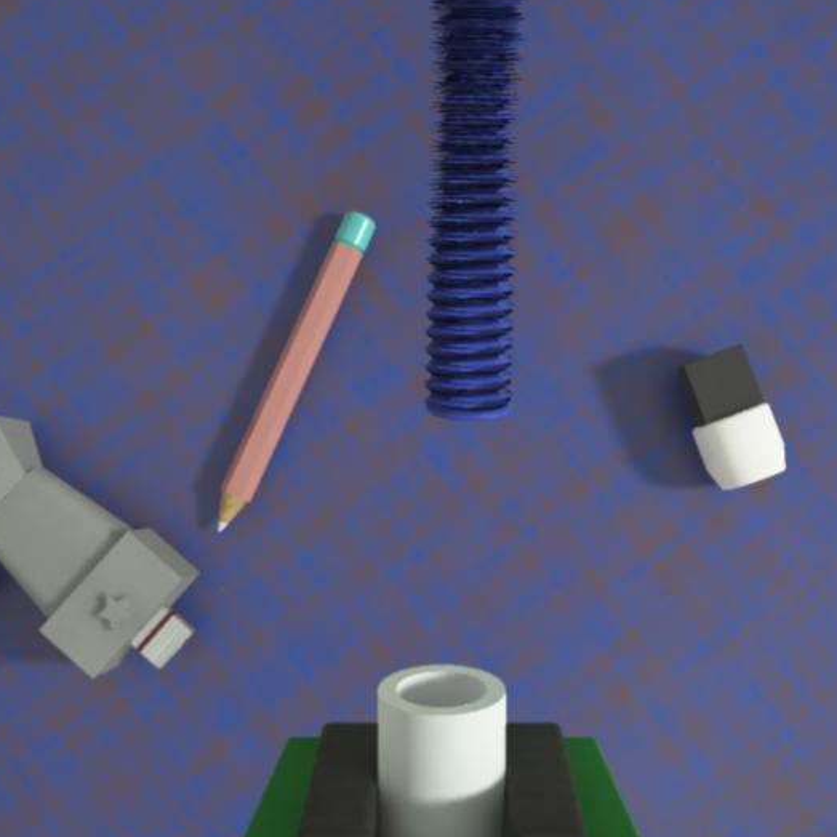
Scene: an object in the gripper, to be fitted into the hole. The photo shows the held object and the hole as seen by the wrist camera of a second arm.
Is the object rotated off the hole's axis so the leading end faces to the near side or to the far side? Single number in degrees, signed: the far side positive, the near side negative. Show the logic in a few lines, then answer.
If it were straight, the object would be seen about 81° from end-on
It's seen about 76° from end-on
Its back end leans 81 - 76 = 5° to the near side, so its leading end points to the far side
Answer: 5
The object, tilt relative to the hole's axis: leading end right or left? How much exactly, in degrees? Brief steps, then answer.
Leading end at [467, 410]
20 mm back along its center line: [475, 99]
If it were straight, that would be at [469, 101]
The difference has a component of 5.8 px right
At about 15.85 px/mm, that's 5.8 / 15.85 = 0.4 mm
Its back end leans asin(0.4 / 20) = 1° that way, so its leading end points left
Answer: 1° left
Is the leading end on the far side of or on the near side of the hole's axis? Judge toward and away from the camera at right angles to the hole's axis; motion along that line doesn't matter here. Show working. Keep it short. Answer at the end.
Leading end at [467, 410], hole at [441, 688]
Gap along the axis ≈ 22.9 mm
Pushed straight in, it lands at [466, 732]
Its miss has a component of 43.1 px to the near side
Scale that way ≈ 5.6 px/mm
Offset = 43.1 / 5.6 = 7.7 mm
Answer: near side
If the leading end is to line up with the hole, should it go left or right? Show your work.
Leading end at [467, 410], hole at [441, 688]
Gap along the axis ≈ 22.9 mm
Pushed straight in, it lands at [466, 732]
Its miss has a component of 24.8 px right
Scale that way ≈ 13.54 px/mm
Offset = 24.8 / 13.54 = 1.8 mm
Answer: left
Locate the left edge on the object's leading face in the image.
[424, 410]
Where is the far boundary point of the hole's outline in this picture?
[442, 671]
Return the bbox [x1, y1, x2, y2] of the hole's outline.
[396, 671, 486, 707]
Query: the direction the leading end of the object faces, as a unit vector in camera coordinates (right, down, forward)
[-0.02, 0.96, 0.26]
